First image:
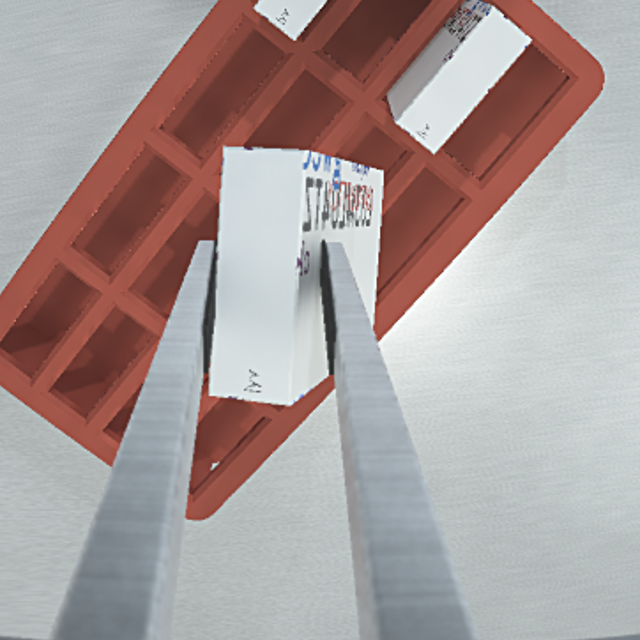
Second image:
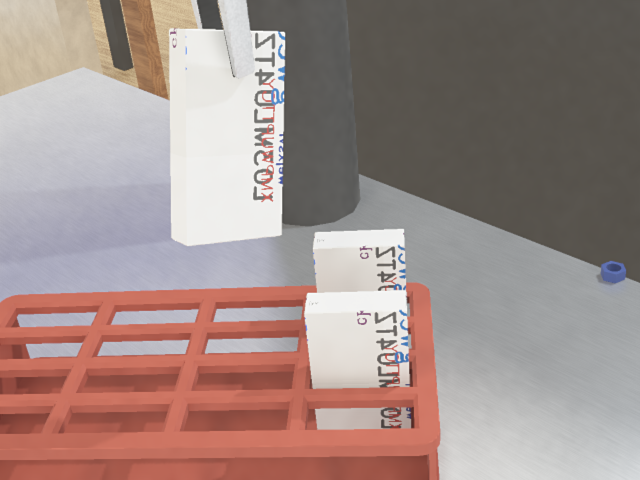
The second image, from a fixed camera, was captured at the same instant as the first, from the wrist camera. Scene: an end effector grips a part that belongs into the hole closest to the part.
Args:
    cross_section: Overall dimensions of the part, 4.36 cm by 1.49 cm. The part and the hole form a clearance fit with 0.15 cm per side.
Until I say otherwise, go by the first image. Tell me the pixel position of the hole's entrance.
(342, 188)
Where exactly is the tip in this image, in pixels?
(350, 254)
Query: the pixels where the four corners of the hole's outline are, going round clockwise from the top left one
(366, 118), (407, 152), (318, 255), (278, 223)
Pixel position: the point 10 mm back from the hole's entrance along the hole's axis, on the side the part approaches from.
(342, 196)
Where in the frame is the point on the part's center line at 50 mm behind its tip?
(303, 265)
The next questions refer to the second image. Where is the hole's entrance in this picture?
(243, 374)
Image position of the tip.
(227, 237)
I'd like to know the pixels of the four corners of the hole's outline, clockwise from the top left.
(197, 363), (294, 360), (291, 386), (190, 388)
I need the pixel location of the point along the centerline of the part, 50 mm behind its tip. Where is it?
(227, 116)
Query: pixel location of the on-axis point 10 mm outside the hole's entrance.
(240, 357)
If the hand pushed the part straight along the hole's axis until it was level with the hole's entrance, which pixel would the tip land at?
(249, 374)
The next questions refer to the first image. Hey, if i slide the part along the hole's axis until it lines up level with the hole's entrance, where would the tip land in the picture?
(348, 182)
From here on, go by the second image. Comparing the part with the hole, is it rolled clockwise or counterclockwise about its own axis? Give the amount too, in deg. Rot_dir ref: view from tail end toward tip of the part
counterclockwise, 37.5°
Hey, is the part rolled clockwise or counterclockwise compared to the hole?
counterclockwise
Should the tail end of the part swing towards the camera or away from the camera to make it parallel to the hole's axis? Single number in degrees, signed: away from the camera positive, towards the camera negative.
-17.6
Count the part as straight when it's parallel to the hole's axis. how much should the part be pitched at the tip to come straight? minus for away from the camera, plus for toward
-17.6°
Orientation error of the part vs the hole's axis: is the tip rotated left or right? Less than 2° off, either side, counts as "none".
left
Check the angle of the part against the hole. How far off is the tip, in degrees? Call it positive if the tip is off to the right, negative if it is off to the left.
-9.2°
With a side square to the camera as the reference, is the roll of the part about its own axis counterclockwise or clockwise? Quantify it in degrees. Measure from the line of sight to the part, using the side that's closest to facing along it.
counterclockwise, 27.5°
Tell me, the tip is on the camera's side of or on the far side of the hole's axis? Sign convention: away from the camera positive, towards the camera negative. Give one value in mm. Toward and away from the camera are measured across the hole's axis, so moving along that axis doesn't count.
-1
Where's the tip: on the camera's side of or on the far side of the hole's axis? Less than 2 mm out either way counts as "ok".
ok
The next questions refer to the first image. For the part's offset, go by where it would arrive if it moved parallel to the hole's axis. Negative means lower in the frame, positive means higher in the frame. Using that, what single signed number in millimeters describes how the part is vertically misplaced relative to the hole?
+2 mm
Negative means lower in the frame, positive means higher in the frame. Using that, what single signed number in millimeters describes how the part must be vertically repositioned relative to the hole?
-2 mm
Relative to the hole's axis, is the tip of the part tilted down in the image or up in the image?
down
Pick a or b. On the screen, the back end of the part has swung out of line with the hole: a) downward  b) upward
b
